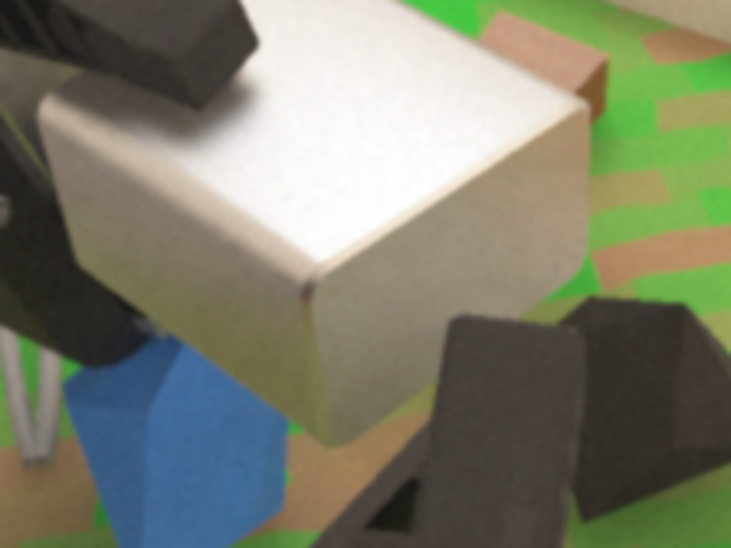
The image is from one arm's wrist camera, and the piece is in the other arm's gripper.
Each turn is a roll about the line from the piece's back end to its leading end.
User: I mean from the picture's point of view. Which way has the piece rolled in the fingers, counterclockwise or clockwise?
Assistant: clockwise
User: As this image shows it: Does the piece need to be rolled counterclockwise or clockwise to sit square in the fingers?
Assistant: counterclockwise
